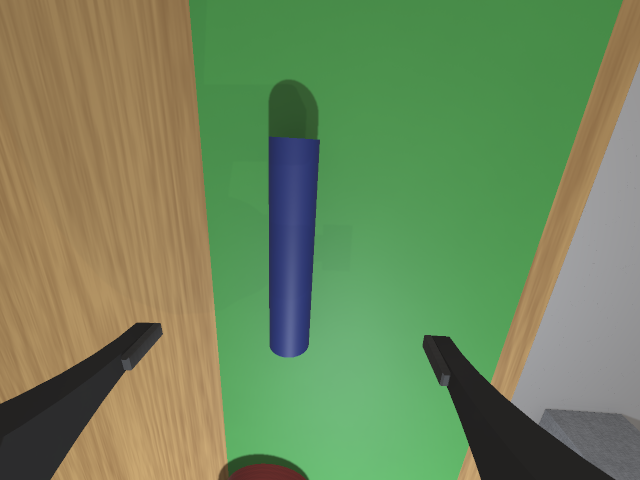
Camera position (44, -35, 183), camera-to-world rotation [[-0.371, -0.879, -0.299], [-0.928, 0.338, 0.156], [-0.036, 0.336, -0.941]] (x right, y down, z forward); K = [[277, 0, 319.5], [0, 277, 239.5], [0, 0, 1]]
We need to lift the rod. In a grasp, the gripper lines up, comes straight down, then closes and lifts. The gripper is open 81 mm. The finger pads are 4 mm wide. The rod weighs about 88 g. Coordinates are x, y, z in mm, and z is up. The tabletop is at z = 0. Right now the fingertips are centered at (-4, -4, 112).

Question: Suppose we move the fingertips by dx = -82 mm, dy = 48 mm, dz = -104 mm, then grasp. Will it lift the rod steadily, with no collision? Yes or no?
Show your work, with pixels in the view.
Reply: Open fingertips: (244, 343) and (347, 347)
Their height above the table: 8 mm
Way in: clear.
Between the pads: nothing. They close 5 mm to the side of it.
Answer: No
